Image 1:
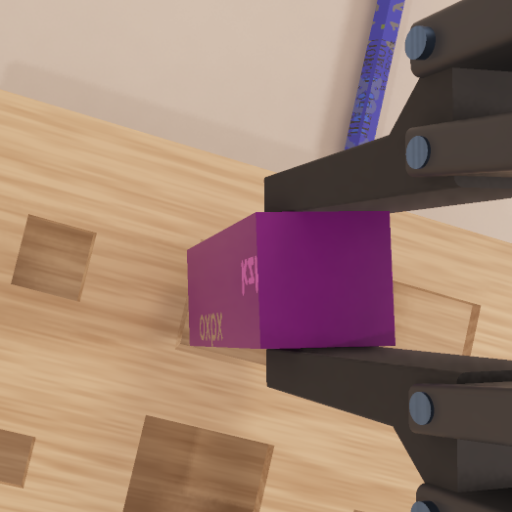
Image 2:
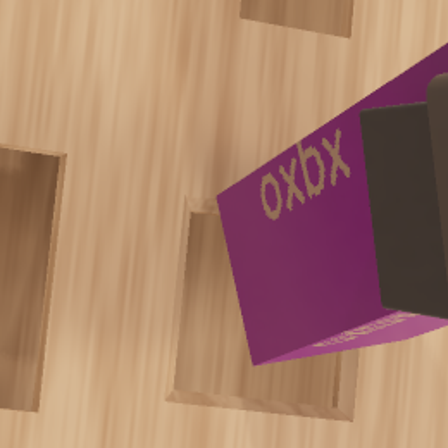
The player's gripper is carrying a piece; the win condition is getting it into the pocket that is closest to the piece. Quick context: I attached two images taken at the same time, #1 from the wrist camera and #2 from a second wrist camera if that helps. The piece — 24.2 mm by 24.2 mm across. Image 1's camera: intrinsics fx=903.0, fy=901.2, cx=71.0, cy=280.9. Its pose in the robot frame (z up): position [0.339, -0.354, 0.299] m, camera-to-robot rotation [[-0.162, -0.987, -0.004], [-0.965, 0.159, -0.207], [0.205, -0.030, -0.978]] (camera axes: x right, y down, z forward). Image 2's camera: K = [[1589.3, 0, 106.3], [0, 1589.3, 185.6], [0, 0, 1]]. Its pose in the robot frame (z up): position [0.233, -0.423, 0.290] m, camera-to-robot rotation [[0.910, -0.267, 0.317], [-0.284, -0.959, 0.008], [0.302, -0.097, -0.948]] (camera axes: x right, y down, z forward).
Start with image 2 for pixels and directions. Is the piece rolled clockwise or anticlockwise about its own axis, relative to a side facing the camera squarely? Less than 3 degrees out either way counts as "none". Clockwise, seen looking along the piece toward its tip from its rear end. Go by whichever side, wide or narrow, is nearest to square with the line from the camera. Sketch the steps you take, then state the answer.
Across its tip, its midline runs from (292, 186) to (330, 352)
Square to the camera, that would run from (273, 191) to (349, 346)
So it's rolled about 15° clockwise
=> Clockwise
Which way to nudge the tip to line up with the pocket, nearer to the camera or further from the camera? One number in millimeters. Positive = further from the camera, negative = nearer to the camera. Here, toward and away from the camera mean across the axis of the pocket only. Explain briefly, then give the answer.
Image 2: tip at (311, 268), pocket at (269, 309)
Image 1: tip at (235, 296), pocket at (239, 307)
Let g be the gap along the axis, d the offset away from image 2's camera, and s the offset downward in image 2
s ≈ -5.3 mm
In image 2 it looks 6.2 mm out along the axis: 0.4 g + 0.92 d + 0.03 s = 6.2
In image 1 it looks -2.8 mm across the axis (down is positive): -1.0 d + 0.05 s = -2.8
Solving: g = 10.1 mm, d = 2.5 mm
=> -2.5
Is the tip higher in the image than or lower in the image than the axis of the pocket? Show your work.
Tip at (311, 268), pocket at (269, 309)
Gap along the axis ≈ 10.2 mm
Pushed straight in, it lands at (282, 272)
Its miss has a component of 36.3 px toward the top of the picture
Scale that way ≈ 6.83 px/mm
Offset = 36.3 / 6.83 = 5.3 mm
=> Higher
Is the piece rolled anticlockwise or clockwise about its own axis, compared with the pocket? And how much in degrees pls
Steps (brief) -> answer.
Across its tip, its midline runs from (292, 186) to (330, 352)
Matched to the pocket, that would run from (313, 186) to (309, 353)
So it's rolled about 15° anticlockwise
=> 15 degrees anticlockwise
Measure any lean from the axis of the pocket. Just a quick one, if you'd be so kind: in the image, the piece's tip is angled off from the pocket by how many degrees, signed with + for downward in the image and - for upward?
+9°
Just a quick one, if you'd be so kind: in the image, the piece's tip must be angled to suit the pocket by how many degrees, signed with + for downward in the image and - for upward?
-9°
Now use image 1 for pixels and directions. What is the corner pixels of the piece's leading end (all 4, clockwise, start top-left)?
(186, 250), (281, 248), (284, 343), (189, 345)
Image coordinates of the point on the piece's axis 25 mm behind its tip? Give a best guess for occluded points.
(261, 291)
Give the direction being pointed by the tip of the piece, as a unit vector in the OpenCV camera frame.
[-0.05, 0.06, 1.00]
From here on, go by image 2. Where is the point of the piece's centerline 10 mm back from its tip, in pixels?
(343, 253)
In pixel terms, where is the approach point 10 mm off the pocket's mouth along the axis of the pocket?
(298, 307)
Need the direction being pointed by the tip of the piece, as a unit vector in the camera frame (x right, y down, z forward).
[-0.31, 0.25, 0.92]
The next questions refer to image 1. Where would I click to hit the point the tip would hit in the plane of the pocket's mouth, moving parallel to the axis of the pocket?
(220, 297)
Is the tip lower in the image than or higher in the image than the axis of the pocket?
Higher
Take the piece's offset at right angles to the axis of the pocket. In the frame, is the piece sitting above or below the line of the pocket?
Above
